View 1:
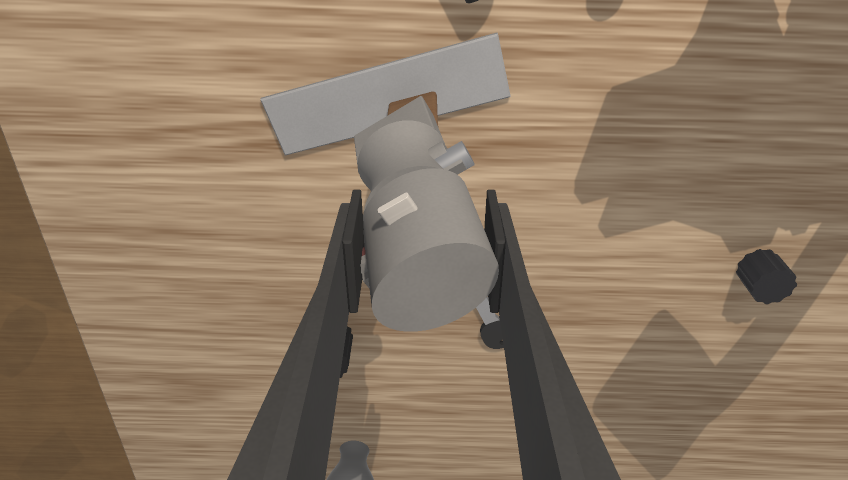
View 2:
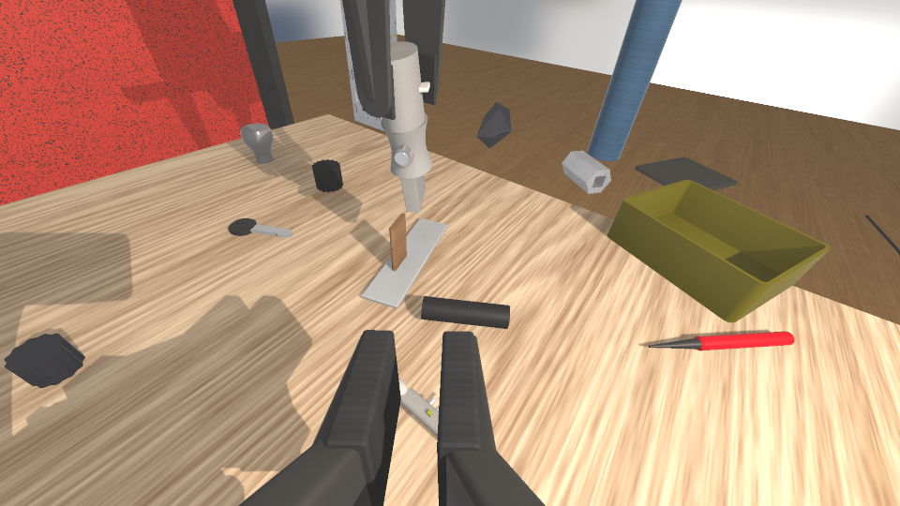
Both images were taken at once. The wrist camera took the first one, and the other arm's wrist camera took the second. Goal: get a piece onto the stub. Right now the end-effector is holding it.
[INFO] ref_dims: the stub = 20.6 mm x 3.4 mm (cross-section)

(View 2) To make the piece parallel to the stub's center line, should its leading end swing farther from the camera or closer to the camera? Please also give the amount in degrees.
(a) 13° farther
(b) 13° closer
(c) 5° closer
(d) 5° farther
c

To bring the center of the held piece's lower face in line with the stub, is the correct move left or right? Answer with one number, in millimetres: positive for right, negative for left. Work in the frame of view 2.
-12.8

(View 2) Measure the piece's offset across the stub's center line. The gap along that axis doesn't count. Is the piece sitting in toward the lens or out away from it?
in

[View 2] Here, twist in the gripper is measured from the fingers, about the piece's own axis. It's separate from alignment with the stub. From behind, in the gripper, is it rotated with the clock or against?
against

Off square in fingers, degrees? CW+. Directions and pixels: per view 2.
-29°

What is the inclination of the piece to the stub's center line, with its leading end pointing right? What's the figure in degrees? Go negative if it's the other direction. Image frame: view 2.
7

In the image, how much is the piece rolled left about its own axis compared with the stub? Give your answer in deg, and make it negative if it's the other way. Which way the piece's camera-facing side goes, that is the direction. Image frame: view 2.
-14

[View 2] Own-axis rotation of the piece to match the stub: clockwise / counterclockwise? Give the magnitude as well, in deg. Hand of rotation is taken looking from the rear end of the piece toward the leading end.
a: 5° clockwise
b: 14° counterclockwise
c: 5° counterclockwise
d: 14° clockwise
d
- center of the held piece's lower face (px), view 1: [393, 125]
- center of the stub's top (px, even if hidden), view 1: [410, 137]
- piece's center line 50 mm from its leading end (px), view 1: [414, 207]
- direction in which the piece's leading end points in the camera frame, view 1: [-0.15, -0.57, 0.81]
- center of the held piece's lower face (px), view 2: [416, 199]
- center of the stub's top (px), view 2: [397, 220]
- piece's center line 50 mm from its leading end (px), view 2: [404, 122]
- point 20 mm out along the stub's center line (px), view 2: [396, 195]
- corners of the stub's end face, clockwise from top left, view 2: [401, 212], [406, 213], [393, 229], [388, 228]
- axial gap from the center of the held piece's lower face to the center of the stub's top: 19.3 mm
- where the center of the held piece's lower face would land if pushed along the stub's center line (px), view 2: [416, 224]
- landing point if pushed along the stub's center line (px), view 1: [395, 104]
